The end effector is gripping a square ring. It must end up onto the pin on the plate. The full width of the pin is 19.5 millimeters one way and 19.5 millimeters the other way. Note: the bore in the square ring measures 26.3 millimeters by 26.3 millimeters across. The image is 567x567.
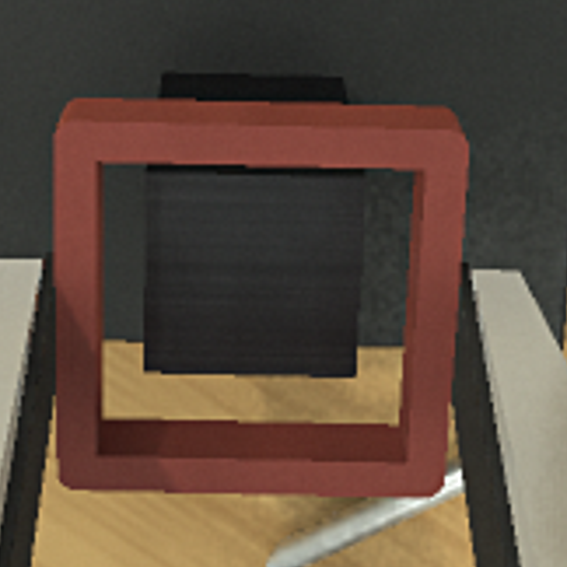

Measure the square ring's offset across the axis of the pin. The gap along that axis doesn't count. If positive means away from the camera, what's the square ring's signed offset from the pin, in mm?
-1.8 mm
